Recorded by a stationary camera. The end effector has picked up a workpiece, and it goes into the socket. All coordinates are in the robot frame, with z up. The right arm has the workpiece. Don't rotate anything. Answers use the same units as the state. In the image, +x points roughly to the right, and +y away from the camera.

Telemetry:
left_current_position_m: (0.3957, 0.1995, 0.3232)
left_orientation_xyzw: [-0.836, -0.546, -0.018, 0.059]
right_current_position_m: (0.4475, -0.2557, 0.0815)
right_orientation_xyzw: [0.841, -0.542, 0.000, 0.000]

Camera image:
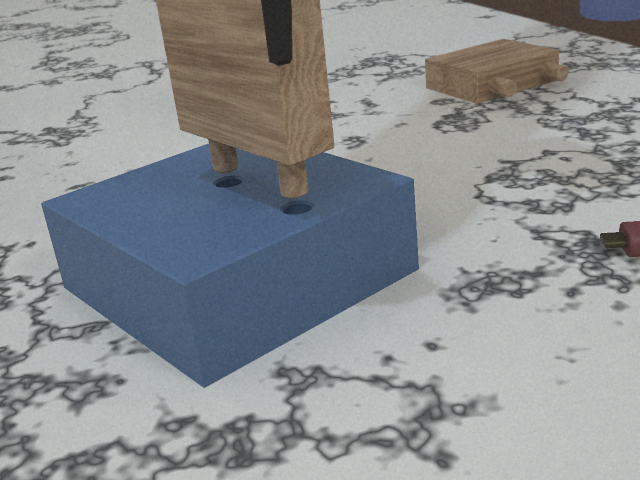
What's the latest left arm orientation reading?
[-0.836, -0.546, -0.018, 0.059]
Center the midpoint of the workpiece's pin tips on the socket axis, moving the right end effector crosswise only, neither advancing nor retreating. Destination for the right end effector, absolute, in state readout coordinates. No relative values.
(0.4476, -0.2557, 0.0815)
